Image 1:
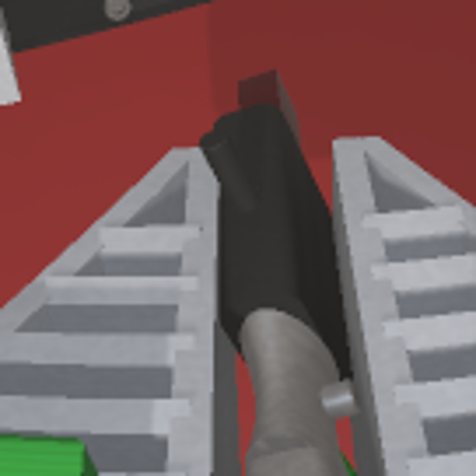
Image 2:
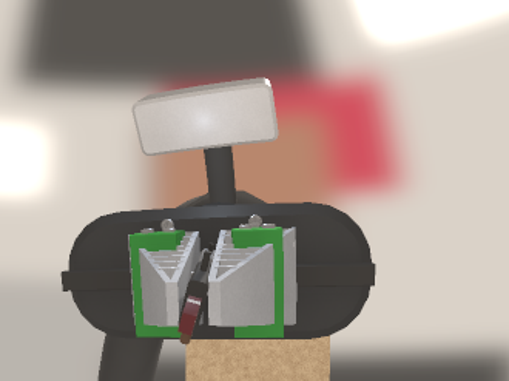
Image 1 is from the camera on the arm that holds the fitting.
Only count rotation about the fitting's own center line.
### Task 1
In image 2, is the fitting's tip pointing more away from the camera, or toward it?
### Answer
Toward
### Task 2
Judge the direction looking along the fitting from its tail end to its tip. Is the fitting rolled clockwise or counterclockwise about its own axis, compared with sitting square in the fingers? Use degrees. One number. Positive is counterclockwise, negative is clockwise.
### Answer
18
